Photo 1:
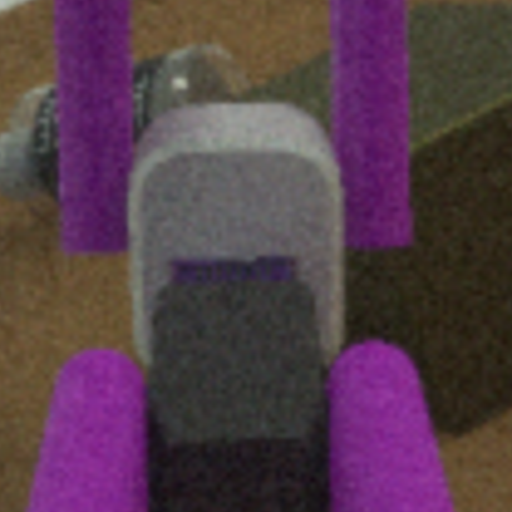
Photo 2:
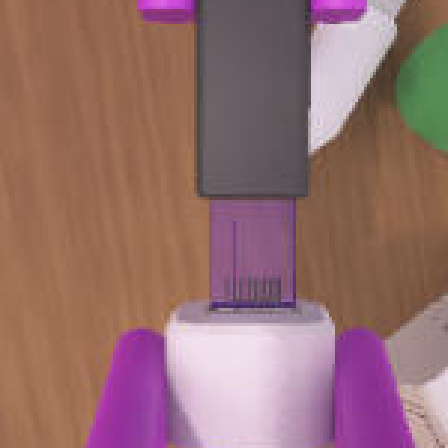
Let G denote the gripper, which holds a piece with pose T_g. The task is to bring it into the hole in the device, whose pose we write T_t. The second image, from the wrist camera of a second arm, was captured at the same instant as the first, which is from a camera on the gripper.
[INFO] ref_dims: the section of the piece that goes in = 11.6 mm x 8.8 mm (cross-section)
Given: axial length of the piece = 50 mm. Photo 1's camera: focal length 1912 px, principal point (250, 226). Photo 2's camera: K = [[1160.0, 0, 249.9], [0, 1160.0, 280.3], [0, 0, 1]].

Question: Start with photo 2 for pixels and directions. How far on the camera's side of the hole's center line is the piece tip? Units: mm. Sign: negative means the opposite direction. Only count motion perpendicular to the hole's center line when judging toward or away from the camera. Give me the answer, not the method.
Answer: 0.0
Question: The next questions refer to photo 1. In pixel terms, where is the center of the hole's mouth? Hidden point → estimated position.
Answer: (234, 295)
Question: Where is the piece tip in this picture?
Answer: (234, 297)
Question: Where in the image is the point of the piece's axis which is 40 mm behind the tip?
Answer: (238, 450)
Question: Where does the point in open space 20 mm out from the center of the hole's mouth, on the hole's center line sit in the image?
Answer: (236, 363)
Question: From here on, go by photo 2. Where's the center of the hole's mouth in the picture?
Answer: (252, 308)
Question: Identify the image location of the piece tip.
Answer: (252, 304)
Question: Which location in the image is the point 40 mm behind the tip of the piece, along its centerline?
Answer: (252, 12)
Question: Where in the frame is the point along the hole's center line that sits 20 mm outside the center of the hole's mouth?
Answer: (252, 164)
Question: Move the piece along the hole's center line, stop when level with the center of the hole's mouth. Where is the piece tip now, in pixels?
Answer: (252, 308)
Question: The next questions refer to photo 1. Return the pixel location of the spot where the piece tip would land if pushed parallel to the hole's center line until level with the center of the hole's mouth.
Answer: (234, 295)
